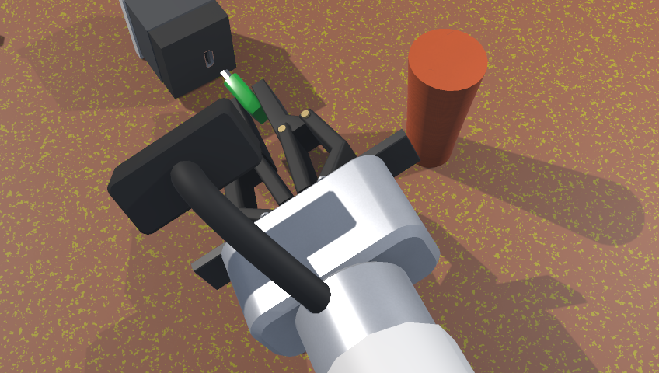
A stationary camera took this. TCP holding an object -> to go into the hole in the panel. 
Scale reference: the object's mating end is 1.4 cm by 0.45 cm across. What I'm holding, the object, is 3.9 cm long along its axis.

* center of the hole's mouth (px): (209, 58)
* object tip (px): (227, 75)
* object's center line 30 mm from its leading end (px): (253, 106)
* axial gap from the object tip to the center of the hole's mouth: 24.2 mm
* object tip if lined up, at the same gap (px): (228, 83)
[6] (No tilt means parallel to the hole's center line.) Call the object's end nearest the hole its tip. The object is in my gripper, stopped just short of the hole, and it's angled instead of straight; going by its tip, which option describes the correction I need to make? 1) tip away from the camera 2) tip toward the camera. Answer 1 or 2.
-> 2
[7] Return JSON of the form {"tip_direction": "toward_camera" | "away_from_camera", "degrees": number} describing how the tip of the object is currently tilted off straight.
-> {"tip_direction": "away_from_camera", "degrees": 3}
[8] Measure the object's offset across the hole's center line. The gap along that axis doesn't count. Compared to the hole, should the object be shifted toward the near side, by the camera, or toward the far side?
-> Toward the far side, 7.7 mm.
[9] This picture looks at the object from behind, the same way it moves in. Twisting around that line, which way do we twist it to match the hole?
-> Clockwise.
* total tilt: 4 degrees
